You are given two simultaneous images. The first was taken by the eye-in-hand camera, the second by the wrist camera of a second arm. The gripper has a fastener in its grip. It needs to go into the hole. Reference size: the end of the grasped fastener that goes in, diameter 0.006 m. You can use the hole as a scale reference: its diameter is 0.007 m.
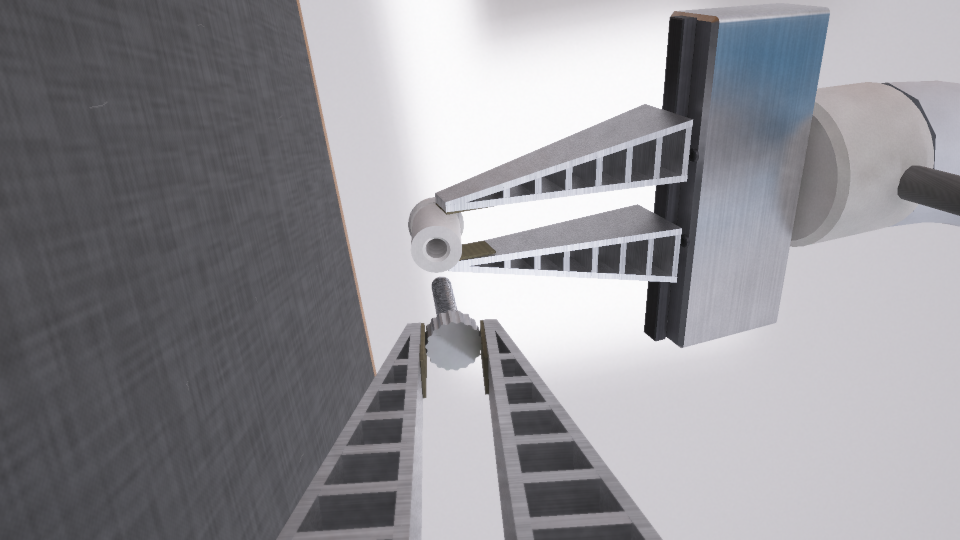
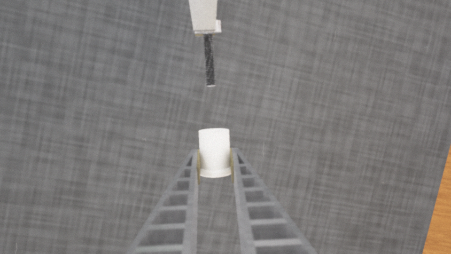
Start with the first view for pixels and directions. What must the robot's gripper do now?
Swing the fastener's tail end 5° left, pivoting on its tip. Move the fastener 1.3 mm left and 0.5 mm towards the camera. Then guide it straight in.
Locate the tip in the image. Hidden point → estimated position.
(441, 284)
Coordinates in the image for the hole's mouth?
(436, 249)
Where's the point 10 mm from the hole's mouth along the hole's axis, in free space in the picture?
(436, 262)
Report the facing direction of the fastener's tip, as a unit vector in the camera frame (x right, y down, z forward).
[-0.14, -0.43, 0.89]
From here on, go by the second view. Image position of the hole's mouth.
(213, 130)
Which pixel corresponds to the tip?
(211, 85)
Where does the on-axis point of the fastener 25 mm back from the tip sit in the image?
(208, 38)
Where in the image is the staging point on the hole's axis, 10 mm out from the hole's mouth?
(213, 112)
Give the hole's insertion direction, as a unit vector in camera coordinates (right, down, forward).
[0.04, 0.99, 0.11]
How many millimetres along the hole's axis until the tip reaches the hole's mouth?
24.4 mm
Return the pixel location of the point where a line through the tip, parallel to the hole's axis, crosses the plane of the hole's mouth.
(212, 130)
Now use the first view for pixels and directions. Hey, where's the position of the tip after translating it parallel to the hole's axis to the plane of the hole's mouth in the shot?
(440, 251)
